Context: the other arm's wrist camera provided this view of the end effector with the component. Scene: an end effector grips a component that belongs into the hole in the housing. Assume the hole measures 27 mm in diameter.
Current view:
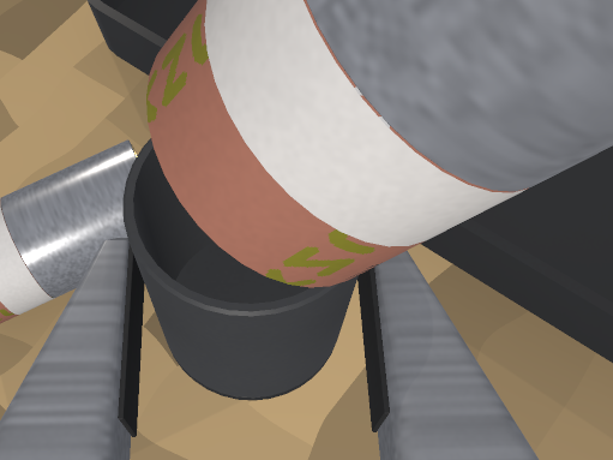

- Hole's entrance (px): (249, 196)
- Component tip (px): (278, 149)
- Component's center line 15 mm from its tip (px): (403, 47)
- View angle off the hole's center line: 31 deg
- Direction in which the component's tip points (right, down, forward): [-0.56, 0.33, 0.76]
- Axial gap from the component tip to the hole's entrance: 18.1 mm
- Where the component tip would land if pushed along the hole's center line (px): (273, 244)
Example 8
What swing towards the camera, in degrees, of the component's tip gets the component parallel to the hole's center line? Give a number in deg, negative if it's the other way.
-1
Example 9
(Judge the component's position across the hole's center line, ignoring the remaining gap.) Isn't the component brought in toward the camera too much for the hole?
Yes
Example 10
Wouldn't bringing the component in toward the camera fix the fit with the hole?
No
